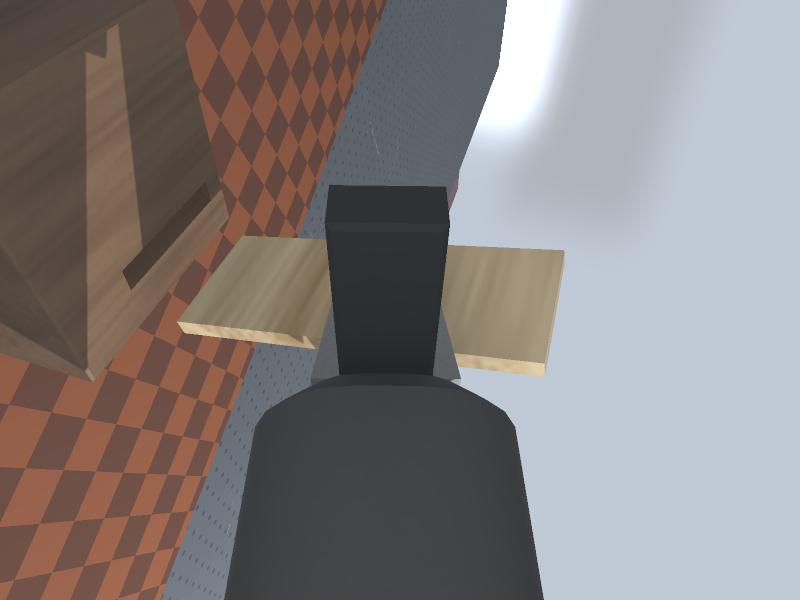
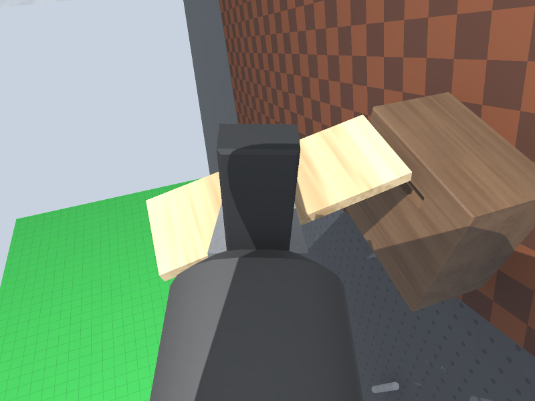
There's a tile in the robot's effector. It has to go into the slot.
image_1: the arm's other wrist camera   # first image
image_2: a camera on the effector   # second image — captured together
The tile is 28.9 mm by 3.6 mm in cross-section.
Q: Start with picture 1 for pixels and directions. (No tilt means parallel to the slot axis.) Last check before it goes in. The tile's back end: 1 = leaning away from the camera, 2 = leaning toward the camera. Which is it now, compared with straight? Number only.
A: 2

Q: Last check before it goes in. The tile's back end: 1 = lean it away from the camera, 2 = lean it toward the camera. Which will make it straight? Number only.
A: 1

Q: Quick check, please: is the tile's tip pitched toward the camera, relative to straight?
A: No

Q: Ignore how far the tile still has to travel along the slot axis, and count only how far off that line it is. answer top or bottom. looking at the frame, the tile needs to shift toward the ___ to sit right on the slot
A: top

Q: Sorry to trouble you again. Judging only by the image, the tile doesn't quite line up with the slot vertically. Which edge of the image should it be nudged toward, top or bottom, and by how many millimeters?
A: Top, 8.0 mm

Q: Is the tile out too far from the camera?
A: Yes

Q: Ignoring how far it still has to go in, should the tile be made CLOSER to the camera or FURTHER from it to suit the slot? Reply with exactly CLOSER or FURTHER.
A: CLOSER

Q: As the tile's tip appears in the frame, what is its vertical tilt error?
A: Tip tilted down

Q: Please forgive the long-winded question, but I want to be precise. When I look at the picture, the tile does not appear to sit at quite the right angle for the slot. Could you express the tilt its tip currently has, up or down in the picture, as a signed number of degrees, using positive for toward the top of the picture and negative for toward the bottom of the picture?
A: -8.8°
